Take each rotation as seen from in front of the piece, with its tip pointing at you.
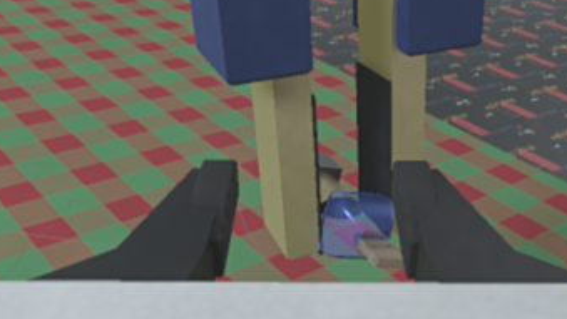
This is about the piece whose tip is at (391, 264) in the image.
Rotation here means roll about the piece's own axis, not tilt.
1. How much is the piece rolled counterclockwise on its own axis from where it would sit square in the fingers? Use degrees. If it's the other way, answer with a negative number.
-18
